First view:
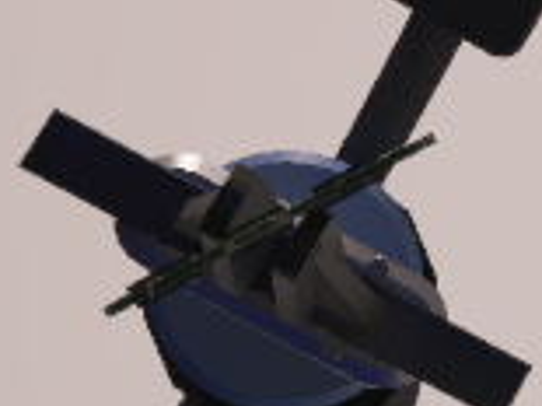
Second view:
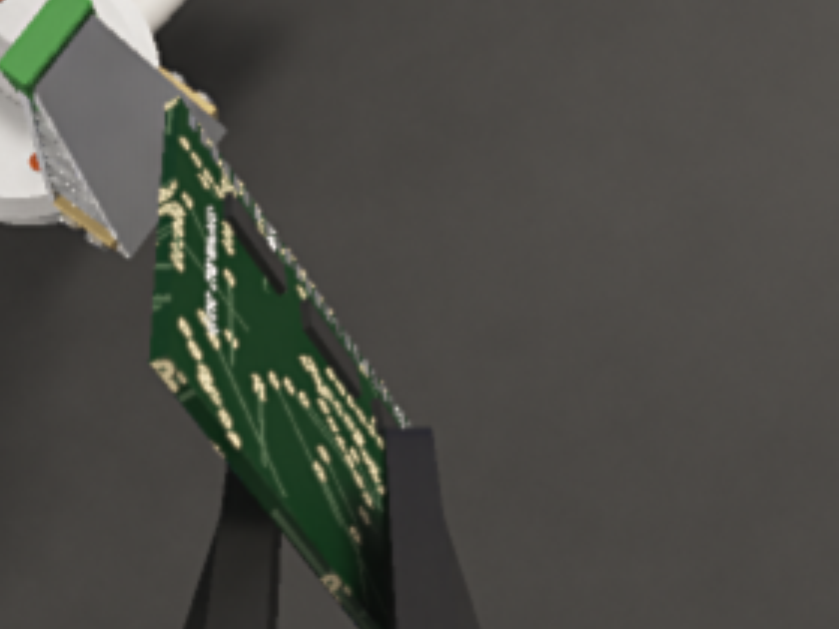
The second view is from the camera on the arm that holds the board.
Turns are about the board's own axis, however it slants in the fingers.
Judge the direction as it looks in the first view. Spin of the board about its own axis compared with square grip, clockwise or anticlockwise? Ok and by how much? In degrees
clockwise, 31 degrees

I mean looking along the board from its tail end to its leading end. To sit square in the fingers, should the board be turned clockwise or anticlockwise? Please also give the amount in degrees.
clockwise, 31 degrees
